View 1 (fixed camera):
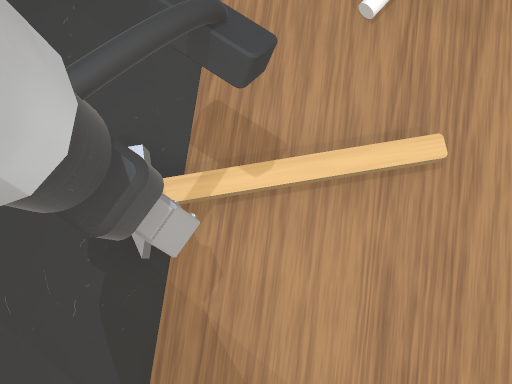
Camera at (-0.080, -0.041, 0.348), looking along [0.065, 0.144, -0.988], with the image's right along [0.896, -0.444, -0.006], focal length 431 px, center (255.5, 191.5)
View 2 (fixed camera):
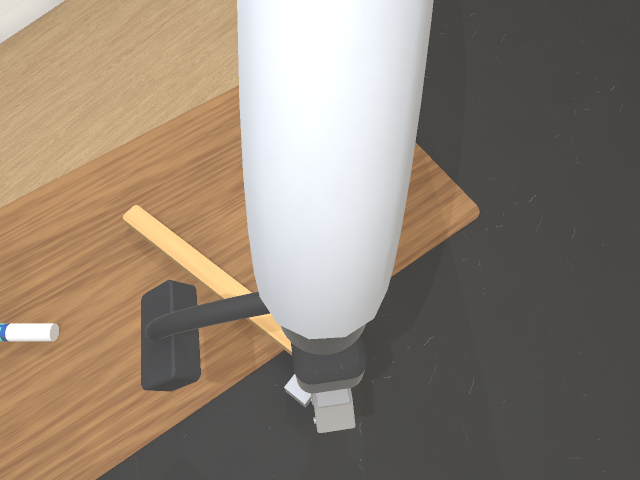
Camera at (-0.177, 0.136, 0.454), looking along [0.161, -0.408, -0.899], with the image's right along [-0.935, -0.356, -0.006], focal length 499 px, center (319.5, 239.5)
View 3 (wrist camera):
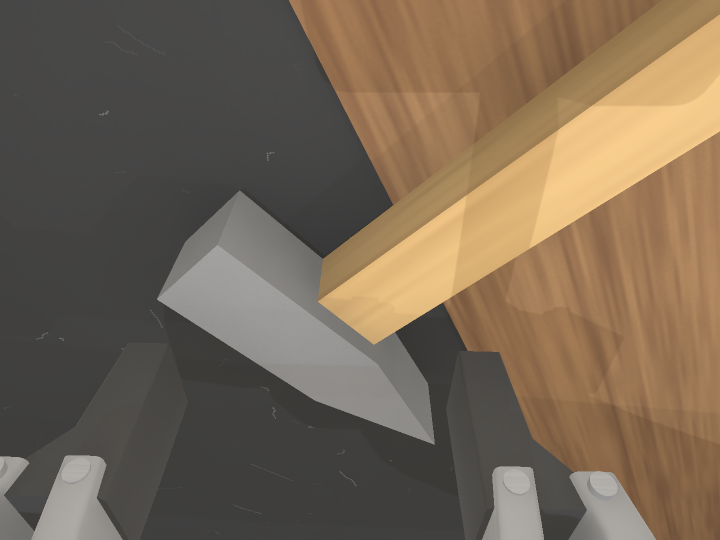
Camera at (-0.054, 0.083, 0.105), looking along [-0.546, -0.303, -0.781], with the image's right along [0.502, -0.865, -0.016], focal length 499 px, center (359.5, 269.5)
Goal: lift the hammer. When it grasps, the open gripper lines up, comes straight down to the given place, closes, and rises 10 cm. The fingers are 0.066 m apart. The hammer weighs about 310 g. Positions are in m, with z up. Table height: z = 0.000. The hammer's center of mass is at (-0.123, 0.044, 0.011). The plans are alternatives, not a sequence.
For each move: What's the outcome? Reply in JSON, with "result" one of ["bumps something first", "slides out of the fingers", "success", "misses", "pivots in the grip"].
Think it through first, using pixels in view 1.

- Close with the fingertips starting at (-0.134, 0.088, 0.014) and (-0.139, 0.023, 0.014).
Open fingertips: (126, 144) and (153, 221)
Their height above the table: 0.014 m
Way in: a finger hits the hammer at (138, 225).
Answer: {"result": "bumps something first"}

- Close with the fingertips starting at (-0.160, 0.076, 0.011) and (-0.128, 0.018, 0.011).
Open fingertips: (104, 173) and (170, 220)
Their height above the table: 0.011 m
Way in: clear.
The fingers overlap it by 0.011 m from their tips.
Width at the pads: 0.049 m
Once gripped, the pads press on it about 10° from head-on.
Weight: about 310 g
Center of mass: (162, 189), 0.018 m horizontally from the middle of where it's gripped
The pads can hold that.
Answer: {"result": "success"}
